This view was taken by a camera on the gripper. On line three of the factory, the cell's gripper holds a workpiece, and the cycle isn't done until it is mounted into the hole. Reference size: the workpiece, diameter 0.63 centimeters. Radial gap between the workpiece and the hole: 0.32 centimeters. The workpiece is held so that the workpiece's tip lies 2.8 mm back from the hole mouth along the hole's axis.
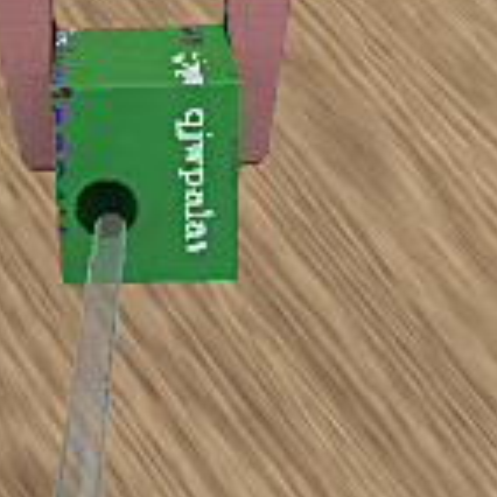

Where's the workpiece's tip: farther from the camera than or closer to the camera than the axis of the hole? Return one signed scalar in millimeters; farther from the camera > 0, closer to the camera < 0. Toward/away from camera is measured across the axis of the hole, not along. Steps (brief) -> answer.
Tip at [110, 227], hole at [106, 209]
Gap along the axis ≈ 2.8 mm
Pushed straight in, it lands at [110, 221]
Its miss has a component of 12.7 px farther from the camera
Scale that way ≈ 4.62 px/mm
Offset = 12.7 / 4.62 = 2.7 mm
Answer: +2.7

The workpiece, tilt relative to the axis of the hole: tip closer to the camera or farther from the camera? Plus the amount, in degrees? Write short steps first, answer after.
Tip at [110, 227]
50 mm back along its center line: [95, 352]
If it were straight, that would be at [112, 353]
The difference has a component of 1.6 px closer to the camera
At about 5.39 px/mm, that's 1.6 / 5.39 = 0.3 mm
Its rear end leans asin(0.3 / 50) = 0° that way
Answer: 0°

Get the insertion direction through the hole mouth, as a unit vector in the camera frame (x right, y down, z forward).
[-0.01, -0.42, 0.91]

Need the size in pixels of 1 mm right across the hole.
5.0

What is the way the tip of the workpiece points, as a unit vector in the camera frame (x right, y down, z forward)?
[0.04, -0.42, 0.91]

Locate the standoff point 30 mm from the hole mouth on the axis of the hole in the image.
[106, 276]
